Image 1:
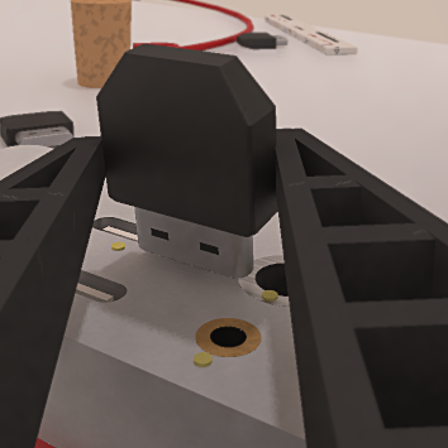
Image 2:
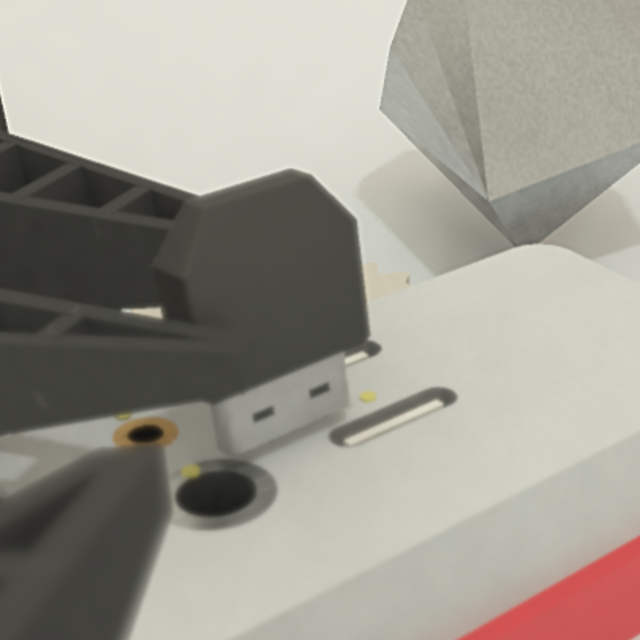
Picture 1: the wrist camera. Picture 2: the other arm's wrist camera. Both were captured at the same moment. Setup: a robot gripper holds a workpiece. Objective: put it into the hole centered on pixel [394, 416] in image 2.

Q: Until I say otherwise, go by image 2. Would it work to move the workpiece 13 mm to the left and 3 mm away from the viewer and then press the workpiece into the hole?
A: Not yet. That move goes the wrong way. Tilt the workpiece's back end 4° to the right and 6° toward the viewer, pivoting on its bottom. Move the workpiece 13 mm to the right and 3 mm away from the viewer. Then push it straight in.

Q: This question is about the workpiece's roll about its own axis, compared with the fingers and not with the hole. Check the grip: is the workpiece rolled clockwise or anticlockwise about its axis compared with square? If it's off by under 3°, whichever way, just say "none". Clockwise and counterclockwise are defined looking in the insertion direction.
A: Clockwise

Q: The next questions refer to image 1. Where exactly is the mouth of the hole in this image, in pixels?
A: (141, 234)

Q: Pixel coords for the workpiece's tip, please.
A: (194, 256)

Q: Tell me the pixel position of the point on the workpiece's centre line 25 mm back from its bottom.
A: (181, 80)

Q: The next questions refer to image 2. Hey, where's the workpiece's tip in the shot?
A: (285, 425)

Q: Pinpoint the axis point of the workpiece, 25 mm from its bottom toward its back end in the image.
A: (253, 218)

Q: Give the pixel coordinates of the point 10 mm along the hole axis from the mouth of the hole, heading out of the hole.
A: (392, 342)

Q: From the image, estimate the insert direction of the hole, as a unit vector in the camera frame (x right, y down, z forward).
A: [-0.02, 0.86, 0.51]

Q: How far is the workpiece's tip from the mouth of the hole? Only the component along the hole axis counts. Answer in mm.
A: 2 mm

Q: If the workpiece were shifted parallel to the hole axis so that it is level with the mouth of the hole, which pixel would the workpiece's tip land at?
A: (286, 437)

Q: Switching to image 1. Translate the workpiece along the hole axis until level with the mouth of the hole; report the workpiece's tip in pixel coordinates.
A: (194, 268)

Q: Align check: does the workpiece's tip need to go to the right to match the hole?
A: No
